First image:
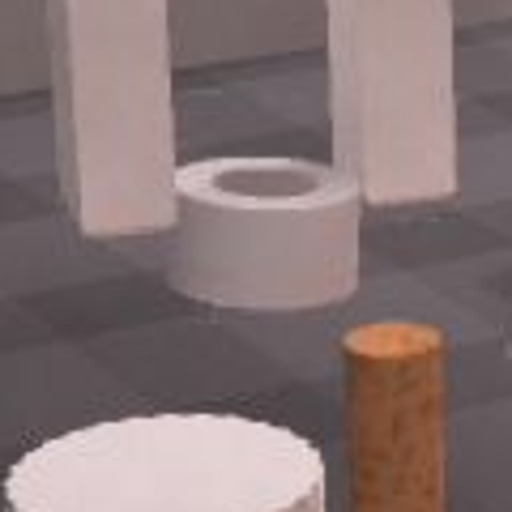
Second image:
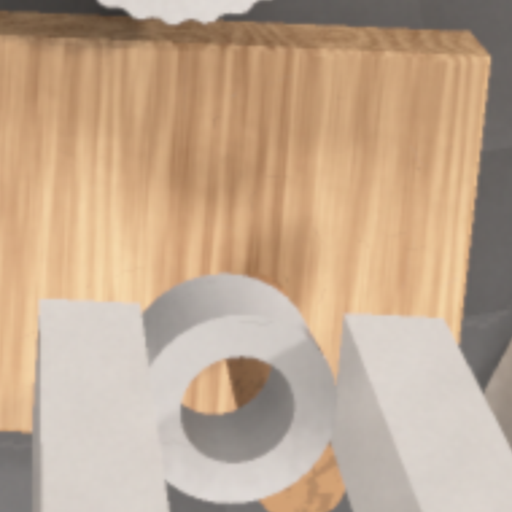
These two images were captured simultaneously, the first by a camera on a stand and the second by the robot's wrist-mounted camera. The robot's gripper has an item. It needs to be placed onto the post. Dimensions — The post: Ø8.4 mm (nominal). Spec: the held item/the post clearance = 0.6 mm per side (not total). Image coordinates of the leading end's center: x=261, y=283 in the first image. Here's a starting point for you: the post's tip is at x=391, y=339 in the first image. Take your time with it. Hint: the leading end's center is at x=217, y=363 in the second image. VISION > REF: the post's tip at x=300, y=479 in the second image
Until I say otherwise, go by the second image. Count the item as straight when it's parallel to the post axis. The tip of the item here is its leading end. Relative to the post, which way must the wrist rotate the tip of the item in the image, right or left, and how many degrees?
Right, 5 degrees
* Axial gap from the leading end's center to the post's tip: 2.2 mm
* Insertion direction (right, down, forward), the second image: [-0.01, -0.26, 0.97]
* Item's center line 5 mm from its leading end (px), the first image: x=263, y=229
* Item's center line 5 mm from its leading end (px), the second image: x=227, y=387
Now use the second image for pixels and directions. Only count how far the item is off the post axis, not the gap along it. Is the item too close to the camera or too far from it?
Too close
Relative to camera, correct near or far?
Far
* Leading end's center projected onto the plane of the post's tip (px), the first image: x=263, y=306
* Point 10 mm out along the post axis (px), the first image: x=388, y=231
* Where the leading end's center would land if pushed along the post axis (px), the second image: x=215, y=352
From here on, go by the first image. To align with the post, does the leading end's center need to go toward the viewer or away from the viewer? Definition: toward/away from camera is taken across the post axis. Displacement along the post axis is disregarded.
Toward
